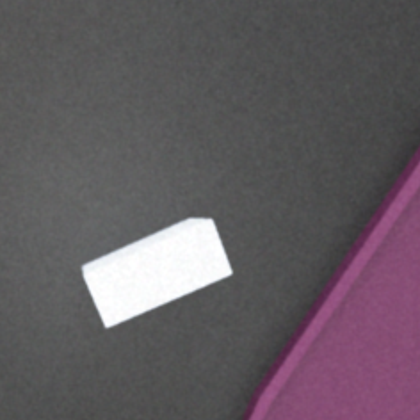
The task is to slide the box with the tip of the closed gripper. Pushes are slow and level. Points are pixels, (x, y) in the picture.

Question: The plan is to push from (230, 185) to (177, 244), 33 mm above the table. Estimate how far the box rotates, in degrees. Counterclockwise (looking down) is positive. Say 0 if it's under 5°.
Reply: 0
